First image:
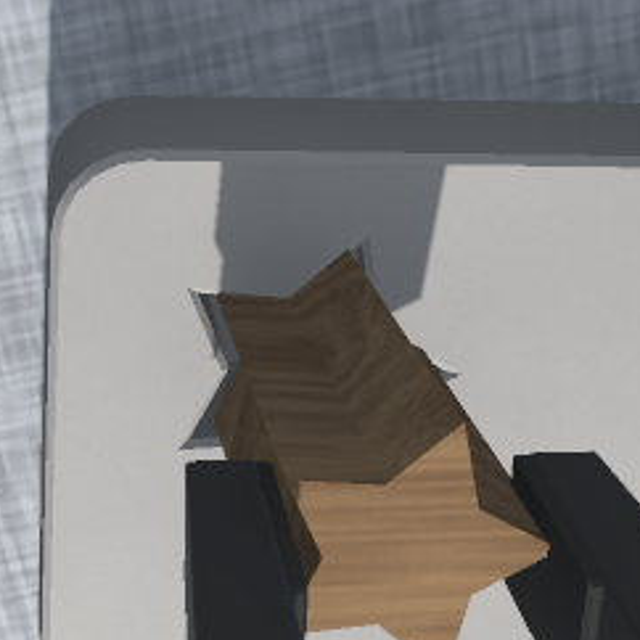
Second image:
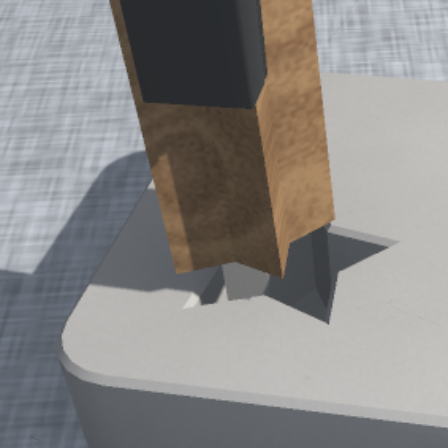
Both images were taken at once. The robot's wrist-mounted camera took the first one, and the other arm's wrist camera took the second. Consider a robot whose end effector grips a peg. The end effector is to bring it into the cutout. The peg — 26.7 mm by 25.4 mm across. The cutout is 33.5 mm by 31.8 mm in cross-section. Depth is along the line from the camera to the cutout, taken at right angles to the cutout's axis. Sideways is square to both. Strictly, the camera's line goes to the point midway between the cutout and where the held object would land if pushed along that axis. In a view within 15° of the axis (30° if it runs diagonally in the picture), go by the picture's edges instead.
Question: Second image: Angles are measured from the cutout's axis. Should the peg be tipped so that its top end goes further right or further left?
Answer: right
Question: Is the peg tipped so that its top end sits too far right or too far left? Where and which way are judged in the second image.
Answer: left
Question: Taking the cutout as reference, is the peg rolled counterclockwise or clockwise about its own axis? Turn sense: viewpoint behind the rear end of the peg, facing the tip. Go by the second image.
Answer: counterclockwise
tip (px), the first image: x=307, y=353
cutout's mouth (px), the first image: x=307, y=372
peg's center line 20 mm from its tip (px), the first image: x=345, y=430
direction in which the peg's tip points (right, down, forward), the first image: [-0.02, -0.32, 0.95]
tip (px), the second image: x=247, y=232
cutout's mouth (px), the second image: x=281, y=253
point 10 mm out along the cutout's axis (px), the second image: x=275, y=200
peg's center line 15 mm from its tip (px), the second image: x=231, y=147
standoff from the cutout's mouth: 4.3 mm
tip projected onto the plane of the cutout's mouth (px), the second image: x=250, y=254
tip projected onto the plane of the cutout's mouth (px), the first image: x=301, y=337
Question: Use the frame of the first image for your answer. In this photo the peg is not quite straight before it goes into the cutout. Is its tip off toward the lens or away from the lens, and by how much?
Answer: Away from the lens, 1.6°
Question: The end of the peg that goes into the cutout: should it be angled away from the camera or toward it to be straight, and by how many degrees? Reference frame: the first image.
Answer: Toward the camera, 1.6°
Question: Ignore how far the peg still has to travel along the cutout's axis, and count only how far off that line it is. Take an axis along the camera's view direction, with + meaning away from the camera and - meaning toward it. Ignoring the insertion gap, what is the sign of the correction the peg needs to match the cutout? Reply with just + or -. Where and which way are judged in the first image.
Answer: +
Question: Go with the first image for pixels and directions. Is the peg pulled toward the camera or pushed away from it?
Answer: pulled
